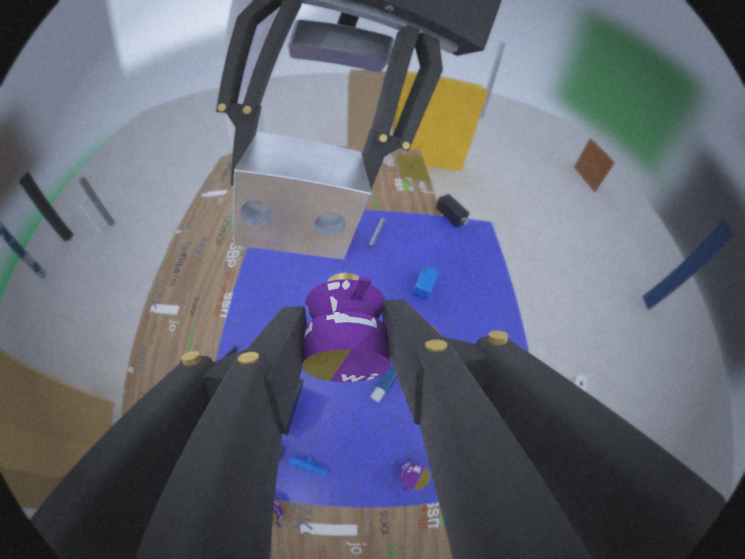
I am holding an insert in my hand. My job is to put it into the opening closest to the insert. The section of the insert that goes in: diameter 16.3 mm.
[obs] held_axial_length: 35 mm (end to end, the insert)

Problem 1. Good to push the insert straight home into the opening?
No. Tilt the insert's tail end 4° right and 3° farther from the camera, pivoting on its tip. Shift the insert 4.9 mm left and 7.1 mm farther from the camera. Then push it straight in.
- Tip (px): (345, 286)
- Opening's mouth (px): (330, 224)
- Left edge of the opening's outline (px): (314, 225)
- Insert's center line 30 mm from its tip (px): (346, 355)
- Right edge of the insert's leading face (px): (364, 285)
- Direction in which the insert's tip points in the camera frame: [-0.07, -0.75, 0.66]
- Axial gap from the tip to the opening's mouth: 47.8 mm
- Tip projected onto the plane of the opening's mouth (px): (338, 213)
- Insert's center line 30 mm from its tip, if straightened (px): (352, 356)
